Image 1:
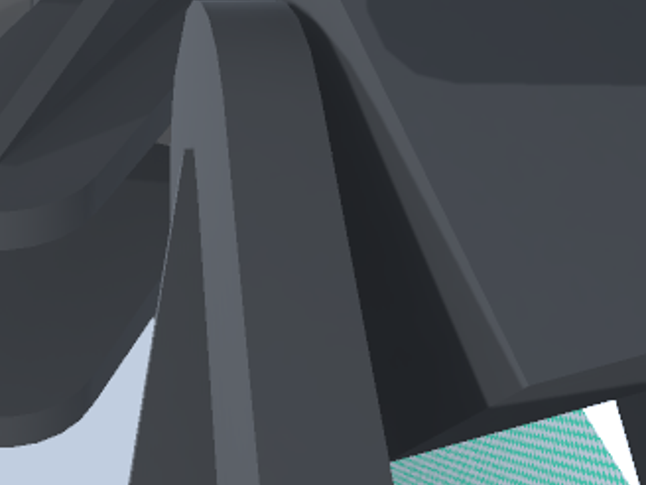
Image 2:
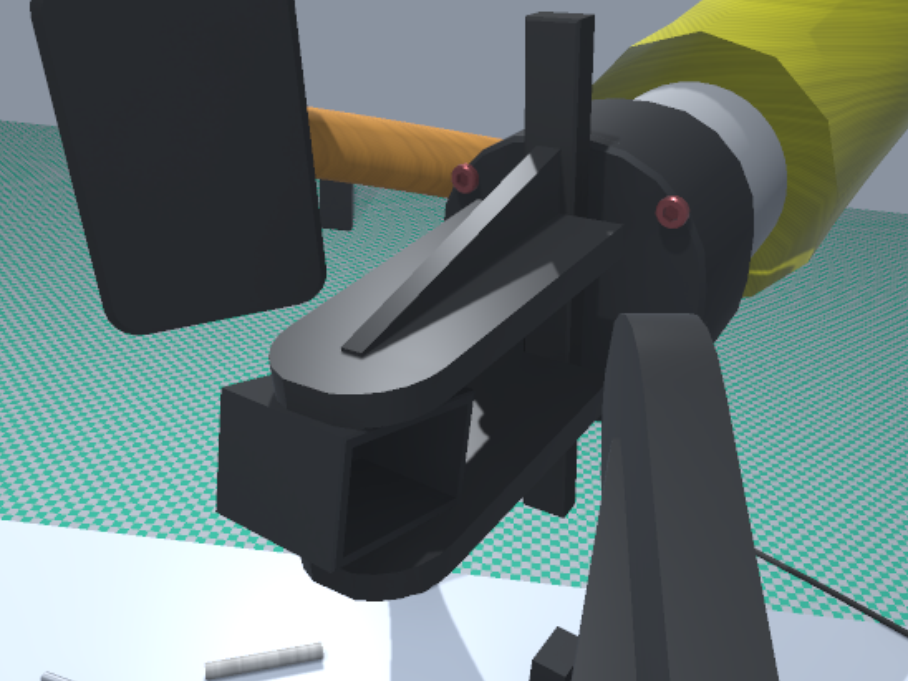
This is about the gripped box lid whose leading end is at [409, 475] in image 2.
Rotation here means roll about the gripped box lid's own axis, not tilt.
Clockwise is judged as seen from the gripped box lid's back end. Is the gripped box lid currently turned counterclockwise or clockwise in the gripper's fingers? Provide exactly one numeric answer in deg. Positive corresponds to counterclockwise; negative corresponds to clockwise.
15

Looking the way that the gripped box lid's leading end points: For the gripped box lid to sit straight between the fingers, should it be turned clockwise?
Yes
